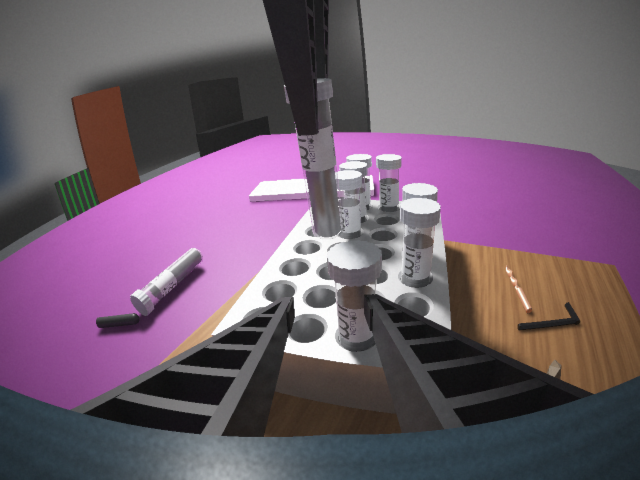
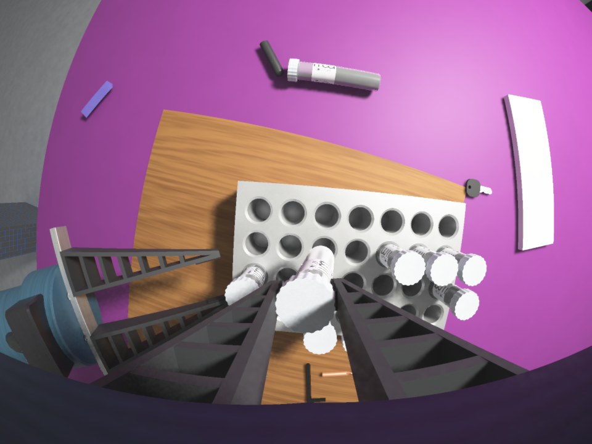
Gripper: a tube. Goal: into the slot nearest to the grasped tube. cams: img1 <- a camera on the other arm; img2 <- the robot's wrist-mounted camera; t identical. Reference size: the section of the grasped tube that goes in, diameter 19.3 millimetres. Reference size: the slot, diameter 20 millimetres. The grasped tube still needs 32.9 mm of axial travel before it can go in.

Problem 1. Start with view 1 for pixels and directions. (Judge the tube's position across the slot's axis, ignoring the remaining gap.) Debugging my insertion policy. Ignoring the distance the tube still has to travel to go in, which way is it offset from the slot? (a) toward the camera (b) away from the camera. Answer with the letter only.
a
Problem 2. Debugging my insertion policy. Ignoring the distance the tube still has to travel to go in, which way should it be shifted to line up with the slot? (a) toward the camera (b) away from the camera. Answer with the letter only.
b
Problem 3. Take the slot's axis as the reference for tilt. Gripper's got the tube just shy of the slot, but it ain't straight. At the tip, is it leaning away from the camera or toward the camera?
Away
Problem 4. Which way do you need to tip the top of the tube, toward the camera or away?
away
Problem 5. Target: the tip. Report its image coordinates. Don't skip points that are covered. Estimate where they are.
(328, 231)
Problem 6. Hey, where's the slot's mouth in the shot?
(332, 270)
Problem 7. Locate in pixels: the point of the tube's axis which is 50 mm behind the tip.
(318, 157)
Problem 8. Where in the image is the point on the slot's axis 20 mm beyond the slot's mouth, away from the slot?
(330, 245)
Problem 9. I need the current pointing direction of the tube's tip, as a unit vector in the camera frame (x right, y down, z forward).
[0.13, 0.82, 0.56]
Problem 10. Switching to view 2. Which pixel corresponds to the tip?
(320, 258)
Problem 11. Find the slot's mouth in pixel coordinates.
(323, 249)
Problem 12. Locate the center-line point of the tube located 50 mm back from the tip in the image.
(314, 277)
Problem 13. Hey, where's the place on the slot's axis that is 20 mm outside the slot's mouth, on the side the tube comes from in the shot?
(325, 254)
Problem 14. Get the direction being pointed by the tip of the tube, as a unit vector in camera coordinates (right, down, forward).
[0.16, -0.08, 0.98]
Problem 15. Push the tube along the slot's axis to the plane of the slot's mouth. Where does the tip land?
(318, 250)
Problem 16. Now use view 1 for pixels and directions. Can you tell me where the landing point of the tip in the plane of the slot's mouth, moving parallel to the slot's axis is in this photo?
(332, 274)
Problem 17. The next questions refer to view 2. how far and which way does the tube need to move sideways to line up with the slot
4.7 mm right
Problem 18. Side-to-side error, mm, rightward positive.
-4.7 mm
